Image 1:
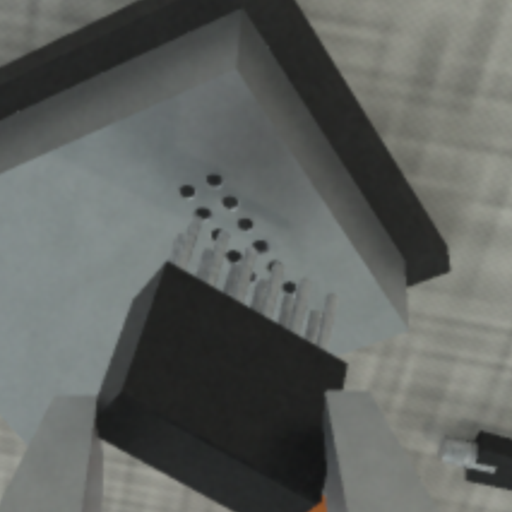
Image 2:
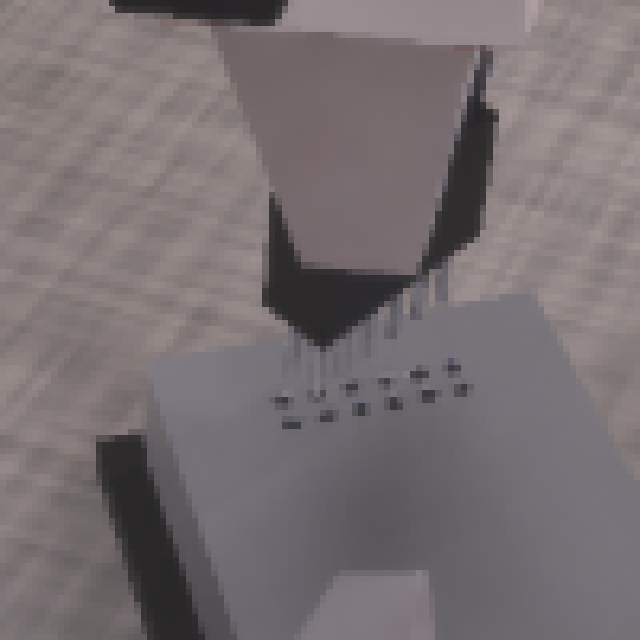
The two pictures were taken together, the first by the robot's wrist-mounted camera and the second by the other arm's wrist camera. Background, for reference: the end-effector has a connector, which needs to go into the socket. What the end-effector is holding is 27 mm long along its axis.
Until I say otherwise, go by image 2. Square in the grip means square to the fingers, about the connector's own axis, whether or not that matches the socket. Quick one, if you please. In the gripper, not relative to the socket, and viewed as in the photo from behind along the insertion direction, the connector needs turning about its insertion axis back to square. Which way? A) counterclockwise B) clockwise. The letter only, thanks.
A

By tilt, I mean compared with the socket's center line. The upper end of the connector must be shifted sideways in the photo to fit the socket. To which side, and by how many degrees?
Left, 3°

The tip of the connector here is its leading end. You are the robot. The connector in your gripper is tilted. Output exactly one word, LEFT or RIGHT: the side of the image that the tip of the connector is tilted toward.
LEFT

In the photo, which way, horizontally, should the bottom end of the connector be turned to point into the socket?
Right

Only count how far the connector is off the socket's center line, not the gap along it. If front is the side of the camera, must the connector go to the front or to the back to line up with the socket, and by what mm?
To the front, 2 mm.

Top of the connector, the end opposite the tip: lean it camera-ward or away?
Away

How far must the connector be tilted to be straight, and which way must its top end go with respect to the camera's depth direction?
10 degrees, top end away from the camera

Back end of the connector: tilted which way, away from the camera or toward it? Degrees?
Toward the camera, 10°

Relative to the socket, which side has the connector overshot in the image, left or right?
Left

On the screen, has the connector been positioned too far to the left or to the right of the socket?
It has been positioned too far to the left.

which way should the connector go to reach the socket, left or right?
right

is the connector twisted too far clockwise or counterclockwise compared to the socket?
counterclockwise
